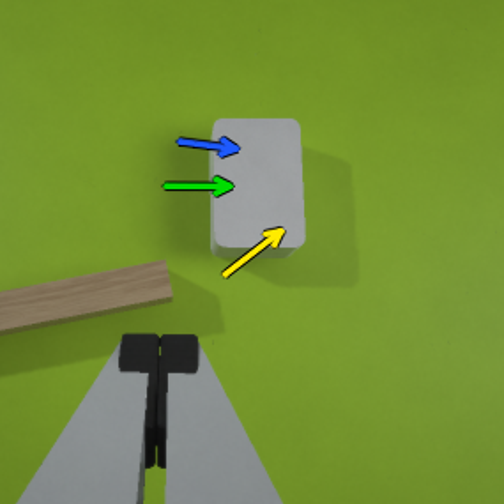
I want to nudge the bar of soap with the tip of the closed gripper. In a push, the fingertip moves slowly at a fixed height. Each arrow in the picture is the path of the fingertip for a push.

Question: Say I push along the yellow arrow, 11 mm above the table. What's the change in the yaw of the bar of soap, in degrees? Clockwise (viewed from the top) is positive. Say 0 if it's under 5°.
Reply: -17
